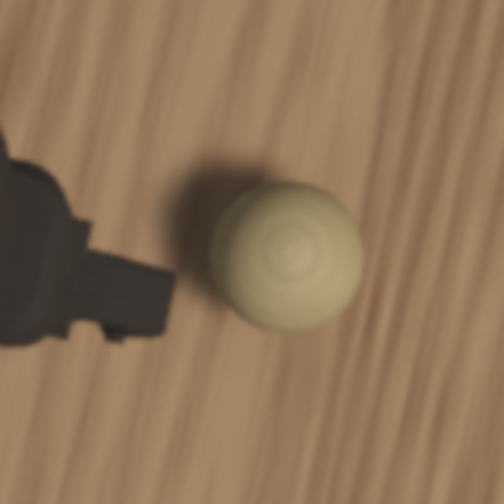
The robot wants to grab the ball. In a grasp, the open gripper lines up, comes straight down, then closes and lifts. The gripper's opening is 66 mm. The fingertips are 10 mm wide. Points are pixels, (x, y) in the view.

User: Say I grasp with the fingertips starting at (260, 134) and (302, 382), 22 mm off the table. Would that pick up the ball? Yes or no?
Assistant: Yes
